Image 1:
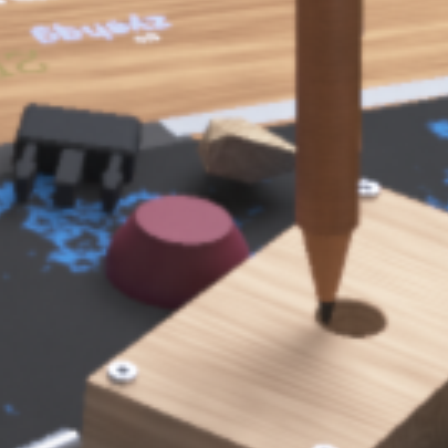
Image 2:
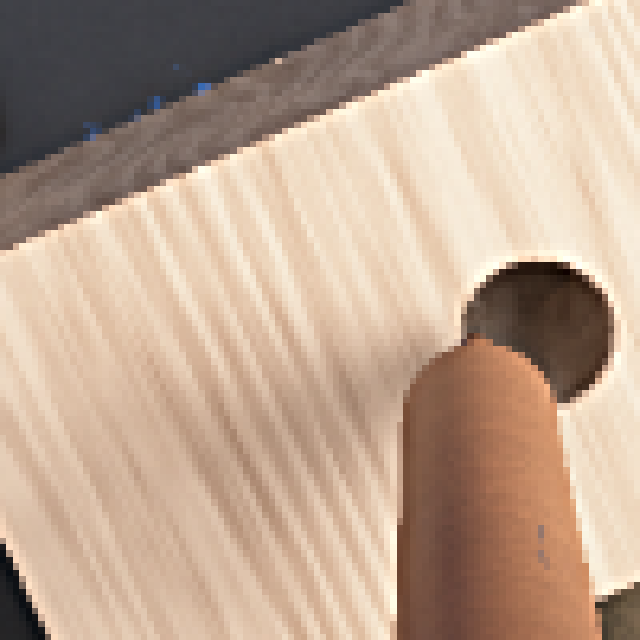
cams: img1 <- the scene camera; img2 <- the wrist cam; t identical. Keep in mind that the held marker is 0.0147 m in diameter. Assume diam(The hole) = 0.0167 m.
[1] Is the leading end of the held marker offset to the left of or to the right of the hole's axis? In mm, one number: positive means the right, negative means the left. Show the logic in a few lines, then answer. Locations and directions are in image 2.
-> Leading end at [472, 337], hole at [536, 337]
Gap along the axis ≈ 0.2 mm
Pushed straight in, it lands at [472, 336]
Its miss has a component of 61.7 px to the left
Scale that way ≈ 9.34 px/mm
Offset = 61.7 / 9.34 = 6.6 mm
=> -6.6
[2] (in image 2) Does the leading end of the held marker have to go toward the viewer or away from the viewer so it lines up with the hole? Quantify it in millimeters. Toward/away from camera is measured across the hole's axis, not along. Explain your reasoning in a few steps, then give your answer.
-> Image 2: leading end at [472, 337], hole at [536, 337]
Image 1: leading end at [326, 323], hole at [350, 317]
Let g be the gap along the axis, d the offset away from image 2's camera, and s the offset to the right in image 2
s ≈ -6.6 mm
In image 2 it looks -1.9 mm out along the axis: 0.4 g + 0.92 d + 0.03 s = -1.9
In image 1 it looks -2.0 mm out along the axis: 0.86 g - 0.3 d + 0.42 s = -2.0
Solving: g = 0.2 mm, d = -1.9 mm
=> Away, 1.9 mm
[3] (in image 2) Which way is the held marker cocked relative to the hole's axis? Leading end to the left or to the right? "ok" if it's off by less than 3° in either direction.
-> ok
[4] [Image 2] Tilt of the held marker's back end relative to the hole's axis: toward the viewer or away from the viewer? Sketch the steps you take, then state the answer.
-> Leading end at [472, 337]
50 mm back along its center line: [487, 521]
If it were straight, that would be at [521, 583]
The difference has a component of 65.6 px toward the viewer
At about 11.51 px/mm, that's 65.6 / 11.51 = 5.7 mm
Its back end leans asin(5.7 / 50) = 7° that way, so its leading end points away from the viewer
=> Toward
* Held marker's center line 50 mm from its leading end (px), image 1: [328, 124]
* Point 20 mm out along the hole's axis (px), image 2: [559, 420]
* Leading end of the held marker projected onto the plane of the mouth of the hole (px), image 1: [326, 323]
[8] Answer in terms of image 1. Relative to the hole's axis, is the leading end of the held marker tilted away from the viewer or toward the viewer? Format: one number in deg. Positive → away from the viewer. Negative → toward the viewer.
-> -2
